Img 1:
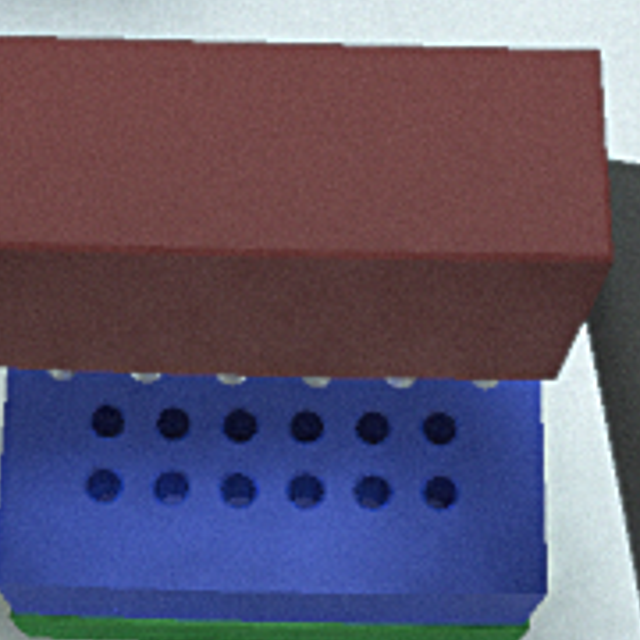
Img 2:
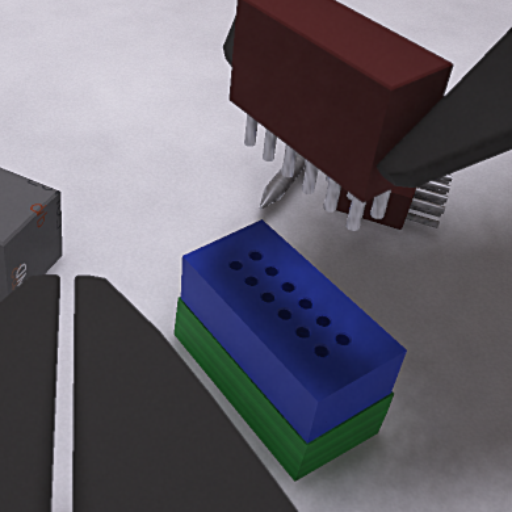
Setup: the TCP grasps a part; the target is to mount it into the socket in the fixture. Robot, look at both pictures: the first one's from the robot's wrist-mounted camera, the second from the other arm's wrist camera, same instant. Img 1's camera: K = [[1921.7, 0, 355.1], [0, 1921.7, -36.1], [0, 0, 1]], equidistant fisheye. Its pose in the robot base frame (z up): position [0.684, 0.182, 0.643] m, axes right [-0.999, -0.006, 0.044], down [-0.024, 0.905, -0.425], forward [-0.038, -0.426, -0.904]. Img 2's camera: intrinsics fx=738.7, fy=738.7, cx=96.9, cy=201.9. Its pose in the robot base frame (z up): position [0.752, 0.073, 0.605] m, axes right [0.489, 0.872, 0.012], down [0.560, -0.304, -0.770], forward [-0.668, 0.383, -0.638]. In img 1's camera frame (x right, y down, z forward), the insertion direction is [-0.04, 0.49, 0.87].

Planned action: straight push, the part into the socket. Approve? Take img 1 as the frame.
Yes. It's lined up and straight, so push it straight in.
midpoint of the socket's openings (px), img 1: (272,457)
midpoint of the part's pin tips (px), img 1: (274,330)
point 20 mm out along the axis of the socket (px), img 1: (274,381)
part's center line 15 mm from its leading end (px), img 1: (276,241)
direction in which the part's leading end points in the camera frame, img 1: [-0.04, 0.49, 0.87]
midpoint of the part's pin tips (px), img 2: (309,176)
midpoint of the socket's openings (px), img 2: (286,299)
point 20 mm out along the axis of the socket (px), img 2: (300,225)
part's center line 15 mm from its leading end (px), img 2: (323,101)
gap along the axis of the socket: 31.2 mm
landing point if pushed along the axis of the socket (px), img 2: (287,299)
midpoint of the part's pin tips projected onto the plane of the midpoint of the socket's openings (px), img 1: (272,458)
